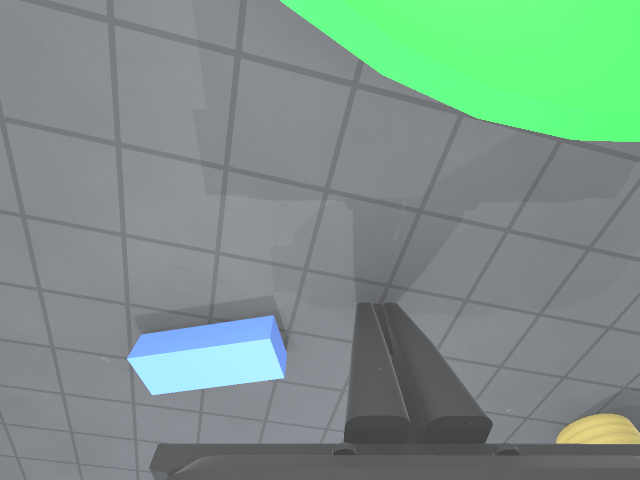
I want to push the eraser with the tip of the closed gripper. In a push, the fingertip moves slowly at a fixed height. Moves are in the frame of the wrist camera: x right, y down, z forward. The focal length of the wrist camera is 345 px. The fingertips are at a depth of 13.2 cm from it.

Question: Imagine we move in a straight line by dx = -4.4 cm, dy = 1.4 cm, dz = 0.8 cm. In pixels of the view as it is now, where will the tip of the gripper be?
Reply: (265, 341)

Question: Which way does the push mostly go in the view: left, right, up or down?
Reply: left

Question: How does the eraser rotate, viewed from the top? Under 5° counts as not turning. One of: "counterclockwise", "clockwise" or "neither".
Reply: neither

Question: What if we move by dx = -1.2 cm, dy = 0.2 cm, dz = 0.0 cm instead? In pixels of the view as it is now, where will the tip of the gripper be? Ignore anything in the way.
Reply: (346, 316)
